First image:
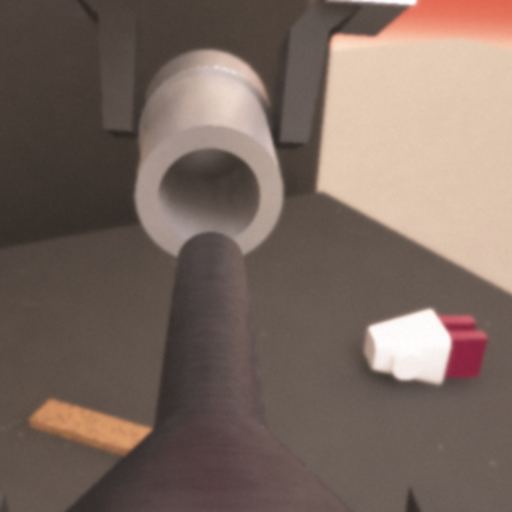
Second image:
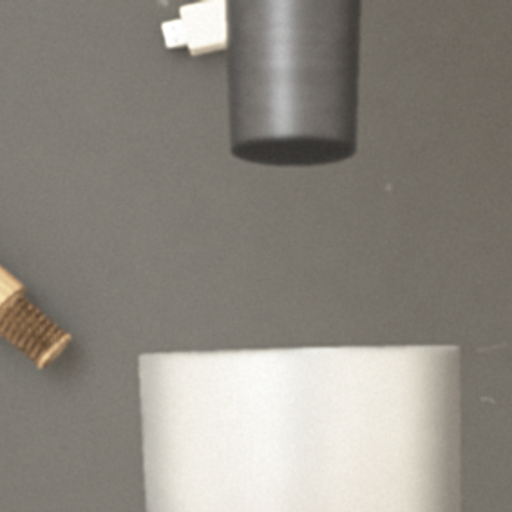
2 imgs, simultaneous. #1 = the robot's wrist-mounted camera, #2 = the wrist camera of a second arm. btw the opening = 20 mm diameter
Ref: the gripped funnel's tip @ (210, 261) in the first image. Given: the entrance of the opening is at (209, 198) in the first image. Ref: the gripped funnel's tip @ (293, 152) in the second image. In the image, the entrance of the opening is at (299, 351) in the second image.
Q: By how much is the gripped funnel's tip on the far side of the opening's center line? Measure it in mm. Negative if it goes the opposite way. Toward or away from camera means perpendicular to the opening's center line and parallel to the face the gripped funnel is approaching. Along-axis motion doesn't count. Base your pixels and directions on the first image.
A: 3.7
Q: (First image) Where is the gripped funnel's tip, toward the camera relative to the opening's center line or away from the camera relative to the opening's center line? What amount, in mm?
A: Away, 3.7 mm
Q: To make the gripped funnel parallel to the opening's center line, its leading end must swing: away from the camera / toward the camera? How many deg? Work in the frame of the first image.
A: Away, 1°
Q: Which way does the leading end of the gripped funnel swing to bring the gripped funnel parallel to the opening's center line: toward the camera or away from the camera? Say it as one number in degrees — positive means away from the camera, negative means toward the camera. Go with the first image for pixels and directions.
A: 1
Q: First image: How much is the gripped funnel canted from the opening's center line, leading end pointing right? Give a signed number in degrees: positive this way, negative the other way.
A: 1
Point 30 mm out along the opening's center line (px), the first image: (212, 276)
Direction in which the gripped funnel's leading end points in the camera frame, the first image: [0.02, -0.61, 0.79]
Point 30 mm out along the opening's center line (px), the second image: (290, 5)
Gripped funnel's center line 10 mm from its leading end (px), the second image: (292, 40)
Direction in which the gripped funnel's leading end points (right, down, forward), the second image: [0.01, 1.00, 0.09]
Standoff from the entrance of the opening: 18.5 mm
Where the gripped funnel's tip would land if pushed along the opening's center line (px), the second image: (299, 350)
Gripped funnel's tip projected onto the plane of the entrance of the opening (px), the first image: (208, 215)
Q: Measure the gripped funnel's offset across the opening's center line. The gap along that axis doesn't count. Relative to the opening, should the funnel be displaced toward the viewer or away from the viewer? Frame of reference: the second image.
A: Toward the viewer
